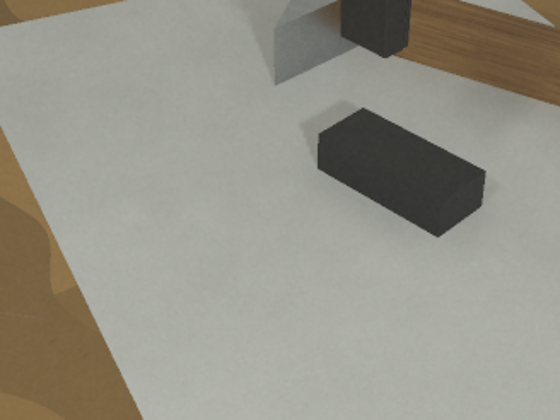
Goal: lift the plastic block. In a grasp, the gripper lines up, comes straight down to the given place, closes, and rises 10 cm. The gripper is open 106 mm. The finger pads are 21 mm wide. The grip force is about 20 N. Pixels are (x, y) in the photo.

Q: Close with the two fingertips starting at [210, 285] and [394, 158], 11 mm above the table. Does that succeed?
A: No
